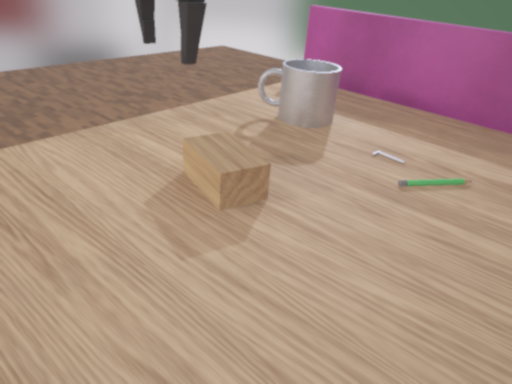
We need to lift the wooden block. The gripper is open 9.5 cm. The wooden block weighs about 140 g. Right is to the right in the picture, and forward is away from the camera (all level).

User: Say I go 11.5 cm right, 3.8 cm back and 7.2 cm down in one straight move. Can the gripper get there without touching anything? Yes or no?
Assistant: Yes
